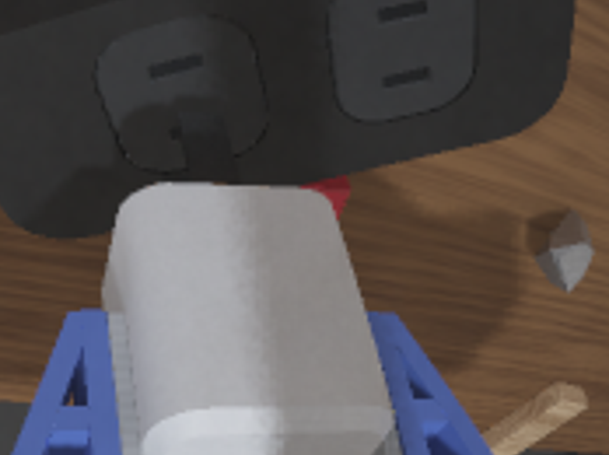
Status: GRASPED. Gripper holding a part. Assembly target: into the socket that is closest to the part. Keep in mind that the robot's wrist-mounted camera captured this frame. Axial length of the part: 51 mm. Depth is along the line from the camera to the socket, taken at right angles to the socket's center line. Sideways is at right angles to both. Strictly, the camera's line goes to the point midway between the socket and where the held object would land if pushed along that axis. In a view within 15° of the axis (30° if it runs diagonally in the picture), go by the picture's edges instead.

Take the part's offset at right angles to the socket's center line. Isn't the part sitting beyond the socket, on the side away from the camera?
Yes
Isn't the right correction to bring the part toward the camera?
Yes
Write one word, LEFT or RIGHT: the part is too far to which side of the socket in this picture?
LEFT
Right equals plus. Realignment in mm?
1 mm
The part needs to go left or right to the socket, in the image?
Right
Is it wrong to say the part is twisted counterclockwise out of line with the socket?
Yes
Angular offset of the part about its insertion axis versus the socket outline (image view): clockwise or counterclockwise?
clockwise
